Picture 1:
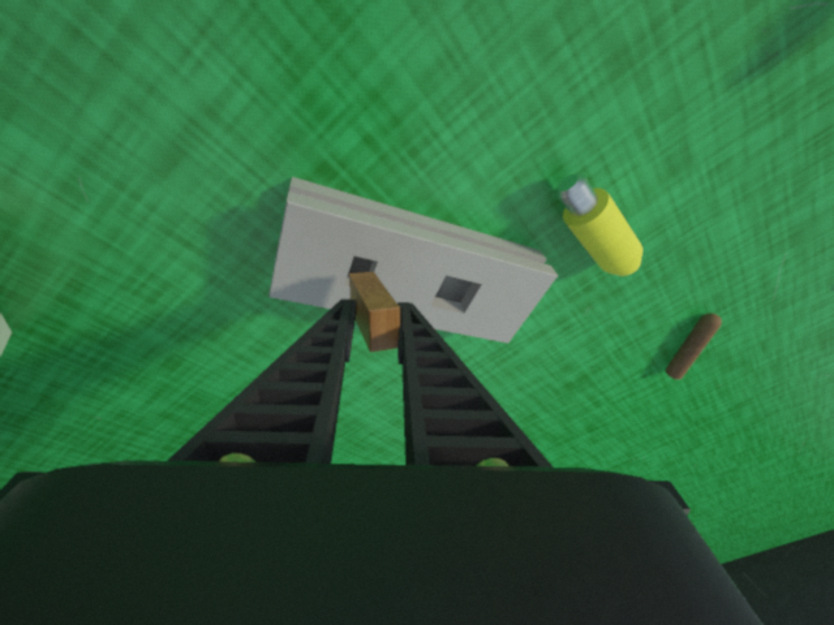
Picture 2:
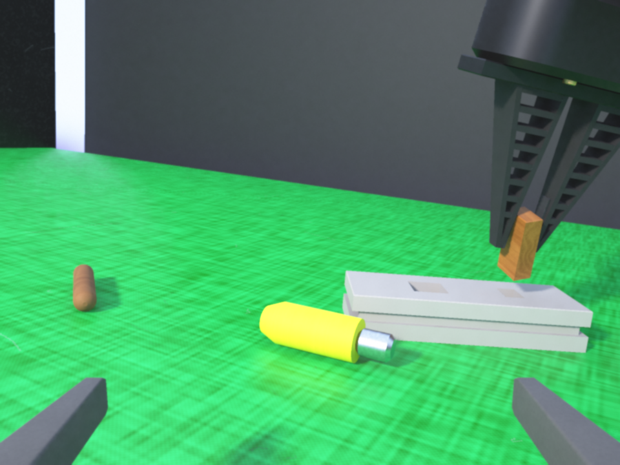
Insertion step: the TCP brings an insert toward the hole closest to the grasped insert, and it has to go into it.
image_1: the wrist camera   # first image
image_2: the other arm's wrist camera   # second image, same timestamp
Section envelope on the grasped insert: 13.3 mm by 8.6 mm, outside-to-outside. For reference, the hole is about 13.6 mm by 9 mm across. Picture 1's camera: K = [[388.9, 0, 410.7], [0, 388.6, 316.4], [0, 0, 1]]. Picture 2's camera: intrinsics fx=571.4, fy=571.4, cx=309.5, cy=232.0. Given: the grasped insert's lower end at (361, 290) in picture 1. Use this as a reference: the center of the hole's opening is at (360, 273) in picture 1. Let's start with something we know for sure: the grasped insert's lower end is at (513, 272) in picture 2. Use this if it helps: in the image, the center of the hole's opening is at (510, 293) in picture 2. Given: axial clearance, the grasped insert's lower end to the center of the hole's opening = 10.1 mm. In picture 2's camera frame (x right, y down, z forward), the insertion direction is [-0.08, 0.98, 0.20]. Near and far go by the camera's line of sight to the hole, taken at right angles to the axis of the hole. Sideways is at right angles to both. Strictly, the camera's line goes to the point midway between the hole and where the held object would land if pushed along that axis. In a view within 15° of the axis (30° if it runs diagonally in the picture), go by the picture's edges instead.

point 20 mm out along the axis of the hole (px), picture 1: (363, 309)
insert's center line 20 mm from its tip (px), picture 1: (375, 314)
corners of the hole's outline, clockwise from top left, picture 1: (353, 255), (378, 261), (367, 290), (343, 285)
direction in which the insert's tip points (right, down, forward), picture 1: [-0.31, -0.42, 0.85]
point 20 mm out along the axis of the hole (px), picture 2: (516, 251)
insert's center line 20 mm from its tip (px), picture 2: (521, 235)
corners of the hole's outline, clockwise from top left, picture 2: (495, 288), (514, 289), (525, 298), (505, 296)
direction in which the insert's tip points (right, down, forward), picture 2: [0.00, 0.87, 0.49]
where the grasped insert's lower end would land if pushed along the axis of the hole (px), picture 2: (510, 293)
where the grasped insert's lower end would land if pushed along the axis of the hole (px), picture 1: (360, 273)
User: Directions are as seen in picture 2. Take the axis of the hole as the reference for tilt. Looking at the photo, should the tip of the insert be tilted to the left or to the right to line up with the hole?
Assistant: To the right.
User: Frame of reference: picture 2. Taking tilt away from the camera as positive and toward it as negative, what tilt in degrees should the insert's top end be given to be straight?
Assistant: +18°
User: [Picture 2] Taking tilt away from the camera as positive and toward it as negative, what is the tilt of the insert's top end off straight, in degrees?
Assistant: -18°
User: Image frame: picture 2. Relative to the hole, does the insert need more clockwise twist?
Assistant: Yes.
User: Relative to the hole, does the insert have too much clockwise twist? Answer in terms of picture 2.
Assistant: No.
